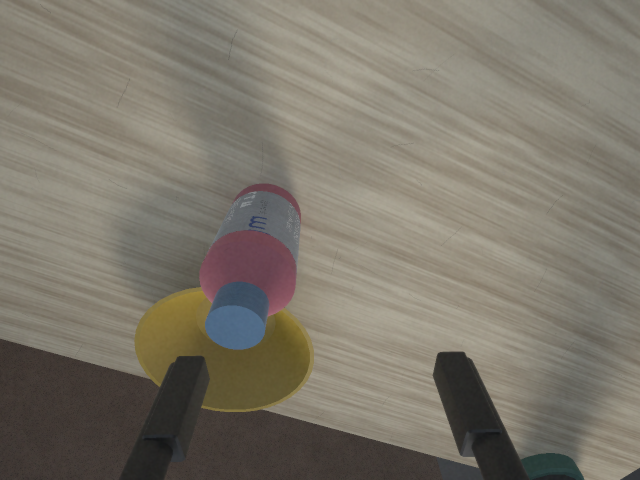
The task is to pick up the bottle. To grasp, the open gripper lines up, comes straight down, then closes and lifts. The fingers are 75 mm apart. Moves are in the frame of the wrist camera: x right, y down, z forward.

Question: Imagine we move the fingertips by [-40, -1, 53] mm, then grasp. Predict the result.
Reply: It's held firmly, and lifts cleanly.
